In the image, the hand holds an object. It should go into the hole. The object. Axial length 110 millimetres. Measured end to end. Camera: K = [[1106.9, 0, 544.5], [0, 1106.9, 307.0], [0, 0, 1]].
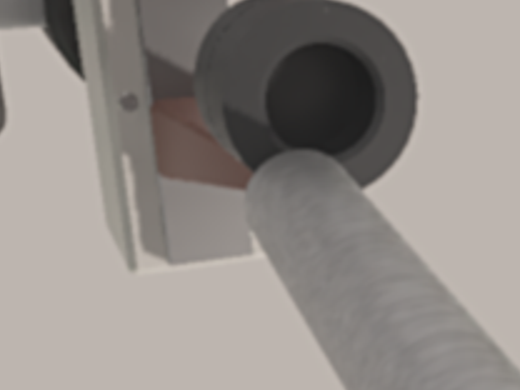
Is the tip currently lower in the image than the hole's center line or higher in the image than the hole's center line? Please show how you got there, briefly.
Tip at (299, 202), hole at (324, 101)
Gap along the axis ≈ 1.5 mm
Pushed straight in, it lands at (297, 200)
Its miss has a component of 95.7 px down in the image
Scale that way ≈ 6.13 px/mm
Offset = 95.7 / 6.13 = 15.6 mm
=> Lower
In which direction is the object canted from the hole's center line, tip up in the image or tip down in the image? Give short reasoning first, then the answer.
Tip at (299, 202)
50 mm back along its center line: (399, 339)
If it were straight, that would be at (408, 293)
The difference has a component of 45.5 px down in the image
At about 7.52 px/mm, that's 45.5 / 7.52 = 6.1 mm
Its back end leans asin(6.1 / 50) = 7° that way, so its tip points up in the image
=> Up
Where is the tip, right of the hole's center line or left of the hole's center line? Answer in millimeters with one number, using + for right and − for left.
-5.6
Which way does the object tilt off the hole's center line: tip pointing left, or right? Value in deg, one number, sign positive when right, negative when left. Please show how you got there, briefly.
Tip at (299, 202)
50 mm back along its center line: (399, 339)
If it were straight, that would be at (408, 293)
The difference has a component of 10.2 px left
At about 7.69 px/mm, that's 10.2 / 7.69 = 1.3 mm
Its back end leans asin(1.3 / 50) = 1° that way, so its tip points right
=> 1
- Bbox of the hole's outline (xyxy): [266, 43, 378, 158]
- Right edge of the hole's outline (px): (378, 97)
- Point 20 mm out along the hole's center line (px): (363, 122)
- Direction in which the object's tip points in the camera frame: [-0.43, -0.42, 0.80]
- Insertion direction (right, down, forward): [-0.45, -0.30, 0.84]
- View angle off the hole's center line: 18 degrees
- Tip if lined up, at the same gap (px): (326, 103)
